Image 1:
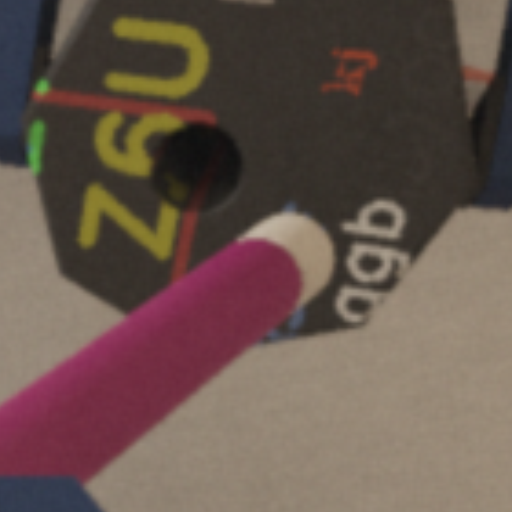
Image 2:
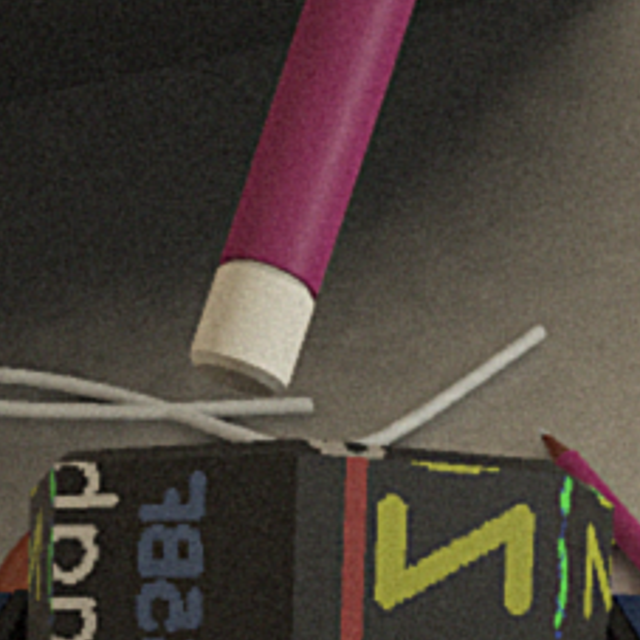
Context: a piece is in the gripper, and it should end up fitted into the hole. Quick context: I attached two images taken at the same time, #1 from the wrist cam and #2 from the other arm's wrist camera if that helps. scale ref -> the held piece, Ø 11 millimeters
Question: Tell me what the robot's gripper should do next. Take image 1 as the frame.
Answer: Swing the piece's rear end 16 deg right and 5 deg towards the camera, pivoting on its leading end. Shift the piece 15.0 mm left and 3.7 mm towards the camera. Then slide it straight in.
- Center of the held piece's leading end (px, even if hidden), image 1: (292, 255)
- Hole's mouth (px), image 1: (195, 169)
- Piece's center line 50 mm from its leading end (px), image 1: (108, 395)
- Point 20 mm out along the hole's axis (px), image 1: (175, 211)
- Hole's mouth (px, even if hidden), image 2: (365, 491)
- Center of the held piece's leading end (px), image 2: (235, 380)
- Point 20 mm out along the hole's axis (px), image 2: (372, 293)
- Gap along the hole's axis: 12.2 mm
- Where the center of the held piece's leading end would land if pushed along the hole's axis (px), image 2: (232, 495)
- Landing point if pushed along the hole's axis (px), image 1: (298, 227)
